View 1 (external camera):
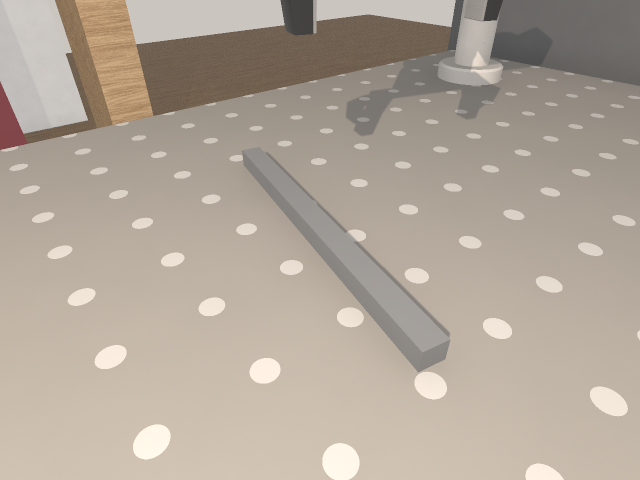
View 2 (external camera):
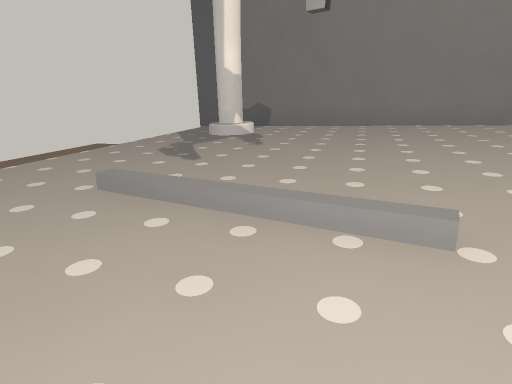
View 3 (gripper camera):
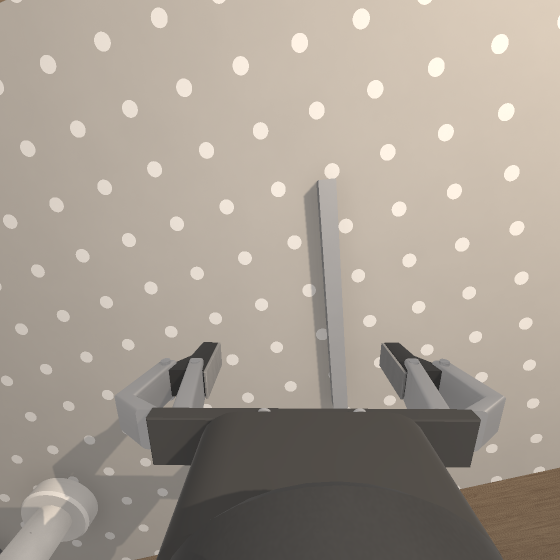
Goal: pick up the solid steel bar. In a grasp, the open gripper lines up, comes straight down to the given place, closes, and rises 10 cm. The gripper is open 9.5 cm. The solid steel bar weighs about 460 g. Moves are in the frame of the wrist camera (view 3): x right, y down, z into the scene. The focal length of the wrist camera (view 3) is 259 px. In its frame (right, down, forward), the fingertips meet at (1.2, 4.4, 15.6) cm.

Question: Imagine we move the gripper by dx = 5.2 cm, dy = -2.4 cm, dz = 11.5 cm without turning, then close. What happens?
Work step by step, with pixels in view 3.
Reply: Open fingertips: (295, 299) and (387, 299)
Their height above the table: 1.0 cm
Way in: clear.
The fingers overlap it by 0.4 cm from their tips.
Width at the pads: 1.6 cm
Once gripped, the pads press on it head-on.
Weight: about 460 g
Center of mass: (333, 304), 0.7 cm horizontally from the middle of where it's gripped
The pads can hold that.
Answer: It's held firmly, and lifts cleanly.
